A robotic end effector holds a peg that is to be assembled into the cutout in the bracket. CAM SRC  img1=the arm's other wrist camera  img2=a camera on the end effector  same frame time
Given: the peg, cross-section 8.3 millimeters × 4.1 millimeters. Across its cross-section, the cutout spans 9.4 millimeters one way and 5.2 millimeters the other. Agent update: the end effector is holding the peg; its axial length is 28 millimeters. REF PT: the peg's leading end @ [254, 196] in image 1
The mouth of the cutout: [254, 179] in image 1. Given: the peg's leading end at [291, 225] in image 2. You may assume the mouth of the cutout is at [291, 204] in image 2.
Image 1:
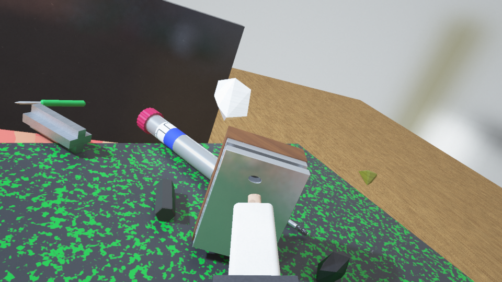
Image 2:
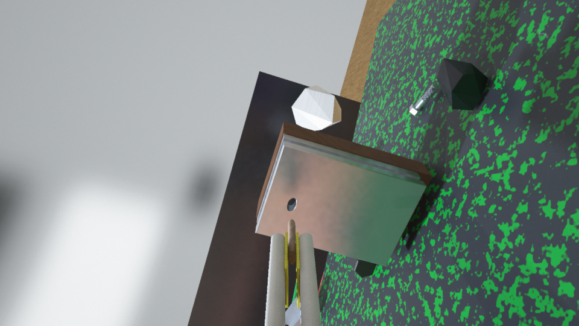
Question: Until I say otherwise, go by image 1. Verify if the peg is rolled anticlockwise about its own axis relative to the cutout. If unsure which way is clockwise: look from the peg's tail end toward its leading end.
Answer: Yes
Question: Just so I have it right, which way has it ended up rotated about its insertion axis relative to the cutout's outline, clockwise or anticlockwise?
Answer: Anticlockwise
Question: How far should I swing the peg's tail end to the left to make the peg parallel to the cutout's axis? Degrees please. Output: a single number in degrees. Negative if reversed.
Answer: 0
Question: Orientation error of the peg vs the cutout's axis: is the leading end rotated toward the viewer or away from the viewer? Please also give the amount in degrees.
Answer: 0°
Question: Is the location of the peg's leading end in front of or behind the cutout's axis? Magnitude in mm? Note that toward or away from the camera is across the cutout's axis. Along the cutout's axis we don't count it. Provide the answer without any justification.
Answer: 0 mm
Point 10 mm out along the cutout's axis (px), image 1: [255, 187]
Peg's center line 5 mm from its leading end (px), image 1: [254, 200]
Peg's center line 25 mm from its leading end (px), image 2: [292, 253]
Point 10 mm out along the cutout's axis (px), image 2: [291, 213]
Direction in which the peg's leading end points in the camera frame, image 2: [0.00, -0.40, 0.91]
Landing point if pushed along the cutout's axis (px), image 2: [291, 205]
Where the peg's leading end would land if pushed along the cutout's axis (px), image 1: [254, 179]
